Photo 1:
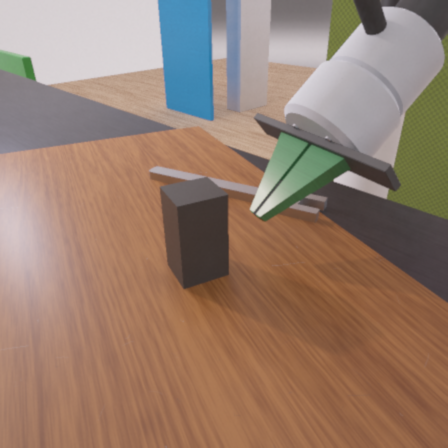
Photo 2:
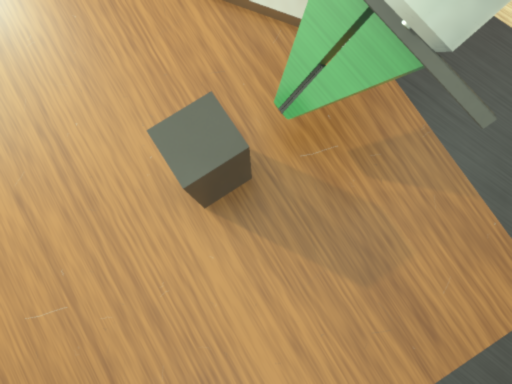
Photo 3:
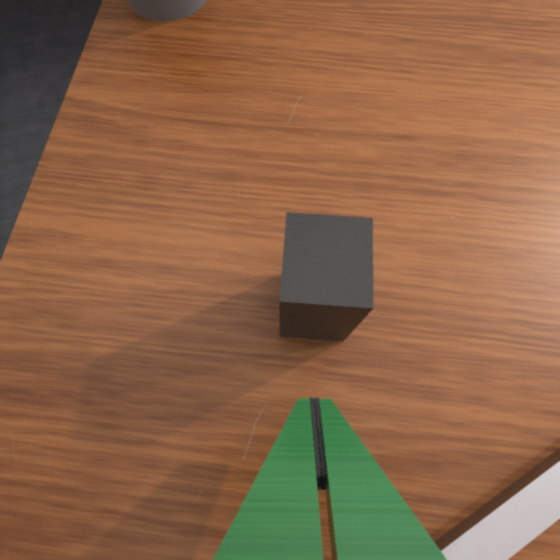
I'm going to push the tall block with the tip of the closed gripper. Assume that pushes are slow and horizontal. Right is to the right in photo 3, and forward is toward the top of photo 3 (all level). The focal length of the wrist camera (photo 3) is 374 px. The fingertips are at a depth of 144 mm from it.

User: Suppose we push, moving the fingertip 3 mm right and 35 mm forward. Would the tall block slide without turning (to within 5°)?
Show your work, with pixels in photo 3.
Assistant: The push goes from (313, 403) to (317, 314).
In photo 3, it goes mostly up.
The center of mass is at (319, 286).
The push's line passes through the center of mass.
Pushing up, through the center of mass, slides it with almost no turn.
Answer: Yes.

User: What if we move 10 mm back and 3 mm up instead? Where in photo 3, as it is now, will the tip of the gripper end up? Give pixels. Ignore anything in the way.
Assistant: (315, 431)

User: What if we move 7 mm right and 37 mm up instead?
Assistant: (347, 401)
